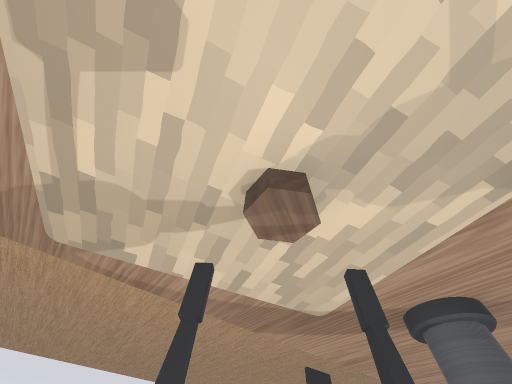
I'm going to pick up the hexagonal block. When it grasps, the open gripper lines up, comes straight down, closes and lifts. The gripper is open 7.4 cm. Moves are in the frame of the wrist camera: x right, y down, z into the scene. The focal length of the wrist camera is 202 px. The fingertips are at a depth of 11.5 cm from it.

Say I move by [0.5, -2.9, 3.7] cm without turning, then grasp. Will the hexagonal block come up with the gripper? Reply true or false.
true
